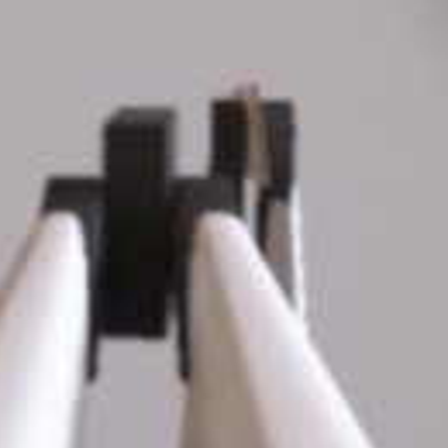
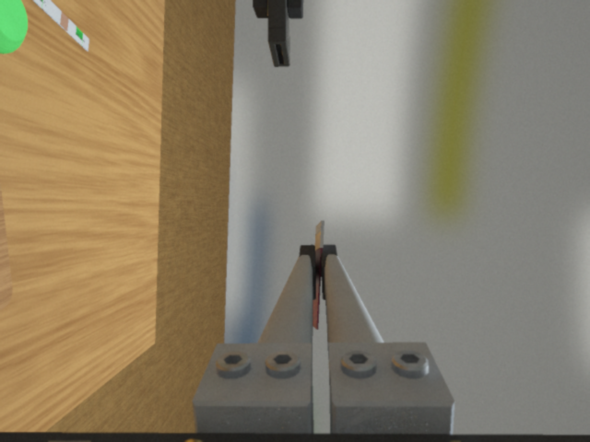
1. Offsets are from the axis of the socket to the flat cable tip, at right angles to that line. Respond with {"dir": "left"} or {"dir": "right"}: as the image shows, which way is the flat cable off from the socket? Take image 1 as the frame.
{"dir": "right"}
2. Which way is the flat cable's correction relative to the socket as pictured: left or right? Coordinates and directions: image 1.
Left
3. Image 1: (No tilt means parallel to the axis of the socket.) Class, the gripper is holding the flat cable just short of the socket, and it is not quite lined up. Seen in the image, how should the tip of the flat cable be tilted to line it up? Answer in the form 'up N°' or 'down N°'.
down 4°
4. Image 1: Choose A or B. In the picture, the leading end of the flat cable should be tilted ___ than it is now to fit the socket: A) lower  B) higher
A
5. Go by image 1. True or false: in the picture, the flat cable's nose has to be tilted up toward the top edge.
False
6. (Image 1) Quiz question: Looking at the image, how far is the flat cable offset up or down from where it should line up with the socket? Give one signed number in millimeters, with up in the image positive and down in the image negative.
+2.2 mm
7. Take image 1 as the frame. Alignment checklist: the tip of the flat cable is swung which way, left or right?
right
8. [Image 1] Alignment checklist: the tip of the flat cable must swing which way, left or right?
left
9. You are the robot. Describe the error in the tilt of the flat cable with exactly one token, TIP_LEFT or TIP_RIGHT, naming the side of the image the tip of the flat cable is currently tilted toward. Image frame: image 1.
TIP_RIGHT
